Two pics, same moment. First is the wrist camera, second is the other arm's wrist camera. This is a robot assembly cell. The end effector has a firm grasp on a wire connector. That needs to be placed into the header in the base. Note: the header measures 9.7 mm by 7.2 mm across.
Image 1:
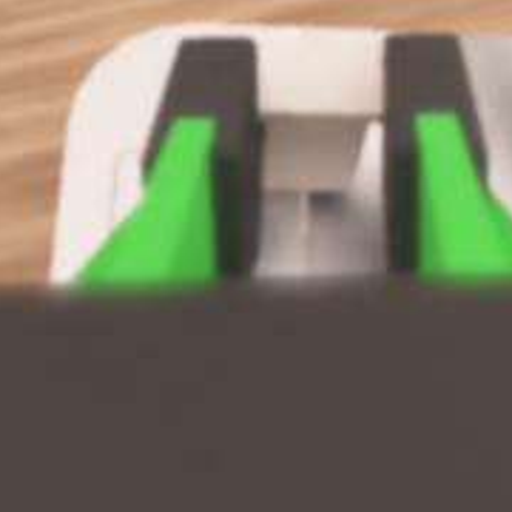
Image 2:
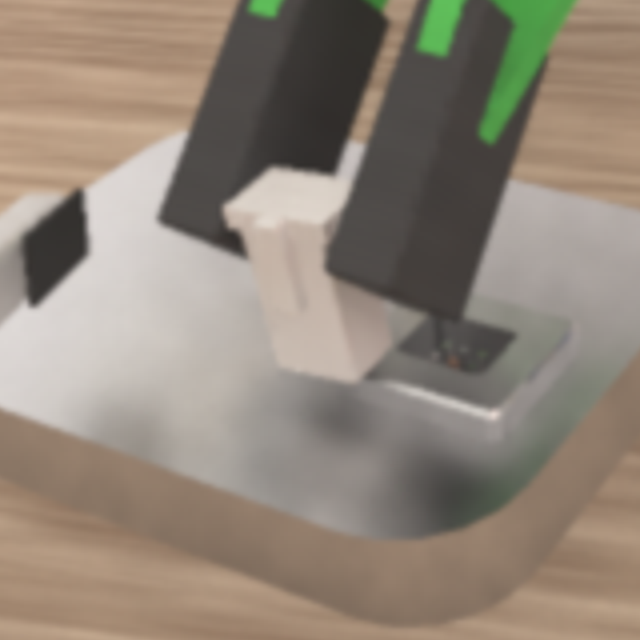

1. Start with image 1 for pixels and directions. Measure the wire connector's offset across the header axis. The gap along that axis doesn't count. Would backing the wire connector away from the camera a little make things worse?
Yes

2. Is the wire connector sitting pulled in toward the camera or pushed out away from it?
Pushed out away from the camera, 6 mm.

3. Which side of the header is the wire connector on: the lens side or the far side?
the far side

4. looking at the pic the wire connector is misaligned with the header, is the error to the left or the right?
to the right

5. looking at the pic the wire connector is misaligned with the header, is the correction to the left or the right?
to the left

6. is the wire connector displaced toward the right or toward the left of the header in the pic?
toward the right

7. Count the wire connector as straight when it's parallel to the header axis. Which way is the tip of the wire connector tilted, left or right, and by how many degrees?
Left, 4 degrees

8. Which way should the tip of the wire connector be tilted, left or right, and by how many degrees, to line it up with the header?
Right, 4 degrees
